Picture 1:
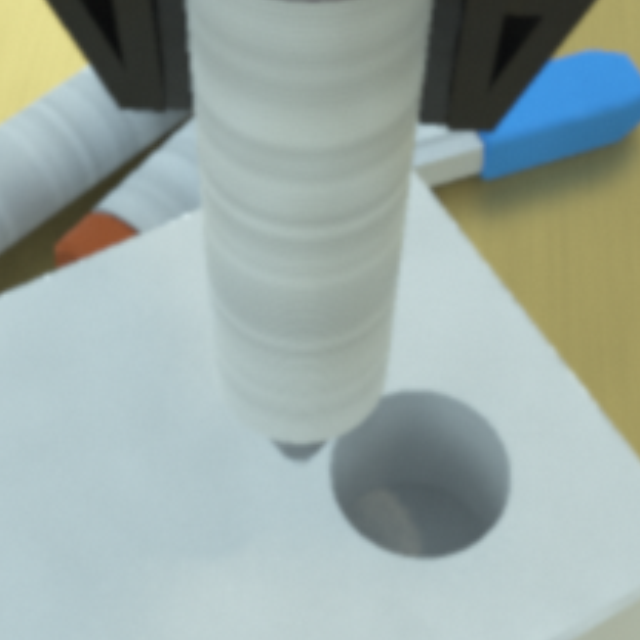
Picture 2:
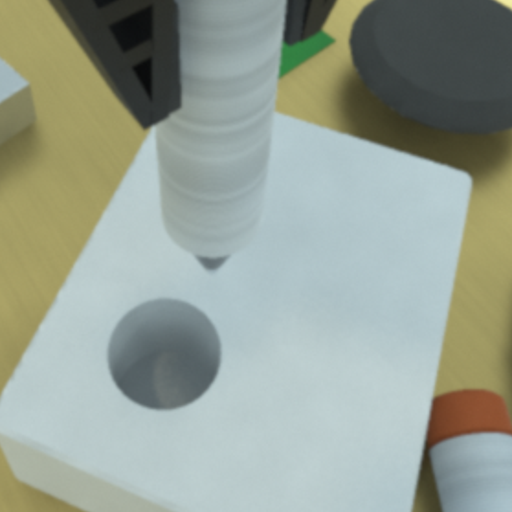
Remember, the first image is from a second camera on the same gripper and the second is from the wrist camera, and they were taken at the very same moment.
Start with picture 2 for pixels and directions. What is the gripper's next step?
Swing the held marker's rear end 2° right, pivoting on its leading end. Move the held marker 8 mm left and 12 mm toward the camera. Then slide it straight in.
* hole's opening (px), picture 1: [419, 470]
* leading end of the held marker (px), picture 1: [298, 461]
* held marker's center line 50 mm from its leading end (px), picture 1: [304, 188]
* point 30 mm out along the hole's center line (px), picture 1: [431, 336]
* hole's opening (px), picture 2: [164, 351]
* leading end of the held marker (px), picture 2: [211, 270]
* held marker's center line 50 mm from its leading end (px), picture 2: [213, 104]
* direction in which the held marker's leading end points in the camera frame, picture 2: [0.00, 0.67, 0.75]
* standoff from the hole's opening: 10 mm
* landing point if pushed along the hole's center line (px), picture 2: [209, 294]
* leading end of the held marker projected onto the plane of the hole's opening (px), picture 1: [300, 498]
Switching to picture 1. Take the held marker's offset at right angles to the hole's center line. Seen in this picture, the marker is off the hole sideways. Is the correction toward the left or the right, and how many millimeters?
Toward the right, 14 mm
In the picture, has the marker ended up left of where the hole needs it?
Yes
